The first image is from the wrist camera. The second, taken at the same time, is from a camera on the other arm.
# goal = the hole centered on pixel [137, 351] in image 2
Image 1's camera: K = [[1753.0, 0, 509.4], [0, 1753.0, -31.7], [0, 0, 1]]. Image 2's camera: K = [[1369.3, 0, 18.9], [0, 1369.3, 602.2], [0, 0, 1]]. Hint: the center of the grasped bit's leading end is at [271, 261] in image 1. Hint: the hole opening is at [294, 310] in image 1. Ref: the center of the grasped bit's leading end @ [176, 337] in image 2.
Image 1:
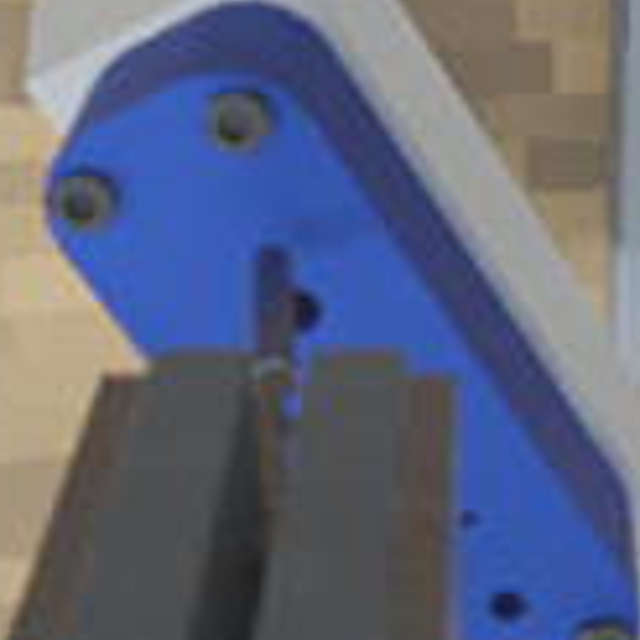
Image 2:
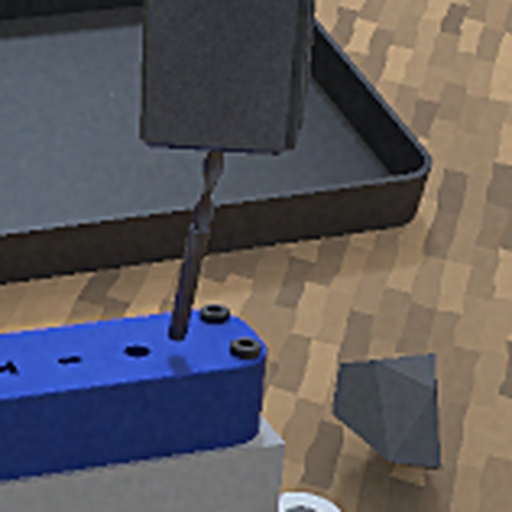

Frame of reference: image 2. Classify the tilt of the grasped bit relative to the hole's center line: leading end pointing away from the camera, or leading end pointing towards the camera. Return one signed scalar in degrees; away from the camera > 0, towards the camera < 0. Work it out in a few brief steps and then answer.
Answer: If it were straight, the grasped bit would be seen about 65° from end-on
It's seen about 56° from end-on
Its back end leans 65 - 56 = 9° towards the camera, so its leading end points away from the camera
Final answer: 9
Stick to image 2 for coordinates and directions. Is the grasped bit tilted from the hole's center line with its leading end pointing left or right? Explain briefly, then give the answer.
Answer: Leading end at [176, 337]
30 mm back along its center line: [206, 194]
If it were straight, that would be at [185, 181]
The difference has a component of 21.9 px right
At about 5.73 px/mm, that's 21.9 / 5.73 = 3.8 mm
Its back end leans asin(3.8 / 30) = 7° that way, so its leading end points left
Final answer: left
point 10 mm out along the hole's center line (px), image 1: [281, 375]
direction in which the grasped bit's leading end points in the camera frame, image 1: [-0.14, -0.24, 0.96]
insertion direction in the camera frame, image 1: [0.00, -0.38, 0.92]
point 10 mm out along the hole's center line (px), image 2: [138, 302]
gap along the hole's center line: 3.0 mm
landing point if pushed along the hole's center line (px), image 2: [175, 352]
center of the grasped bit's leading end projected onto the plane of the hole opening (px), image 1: [275, 243]
